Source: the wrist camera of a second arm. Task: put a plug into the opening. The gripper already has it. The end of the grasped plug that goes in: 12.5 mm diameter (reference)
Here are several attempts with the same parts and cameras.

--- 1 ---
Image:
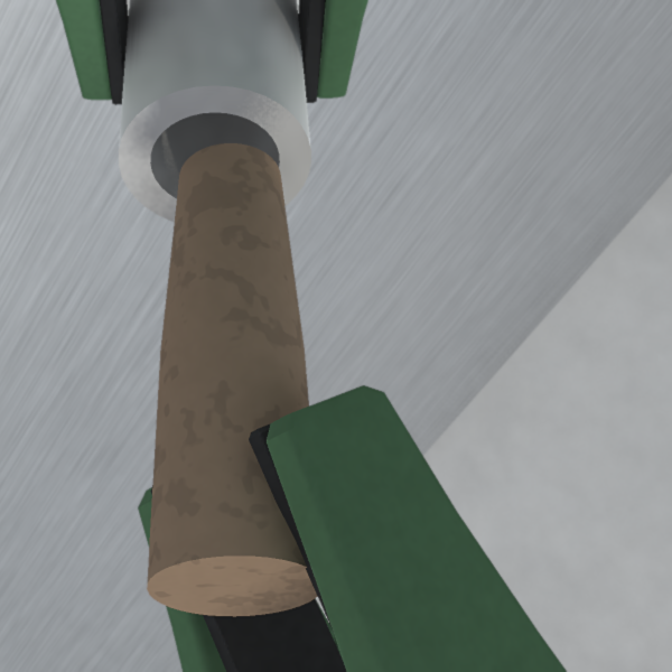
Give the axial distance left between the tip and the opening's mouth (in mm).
1.5

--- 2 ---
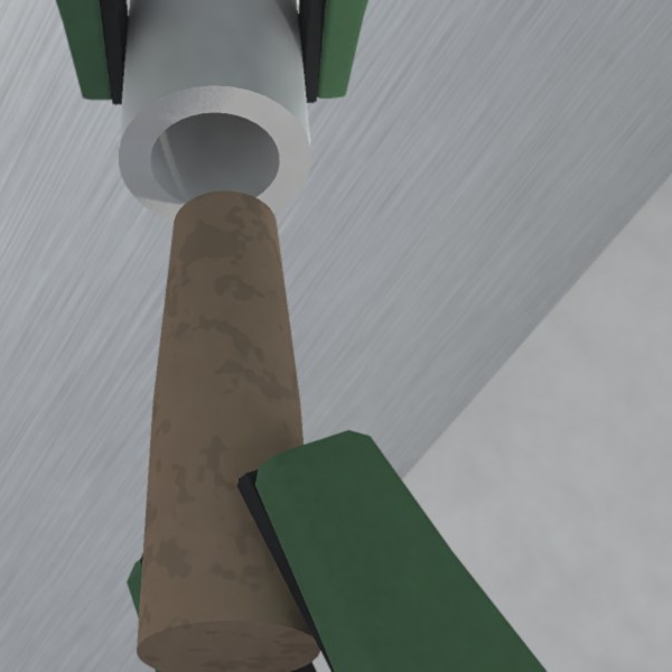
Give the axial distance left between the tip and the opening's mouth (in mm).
6.1

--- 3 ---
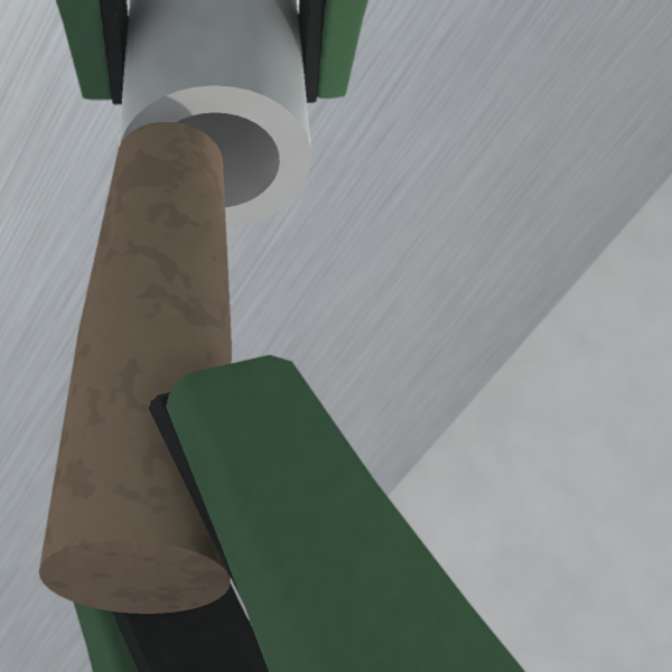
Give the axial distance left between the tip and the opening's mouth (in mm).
2.8

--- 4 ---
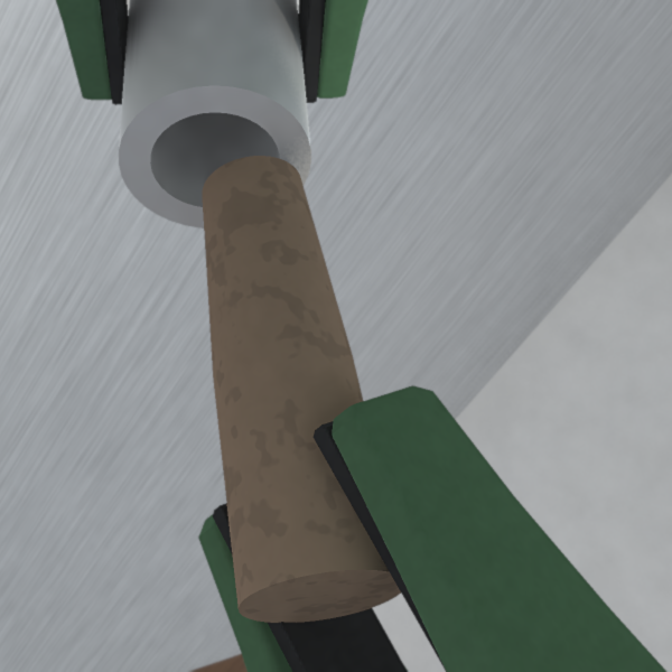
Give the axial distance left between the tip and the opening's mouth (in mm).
1.4

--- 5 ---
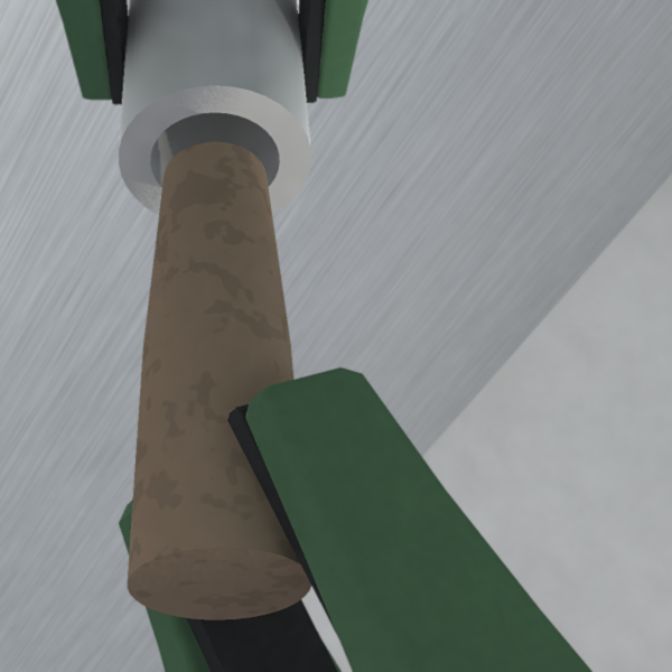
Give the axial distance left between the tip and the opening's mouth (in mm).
2.5
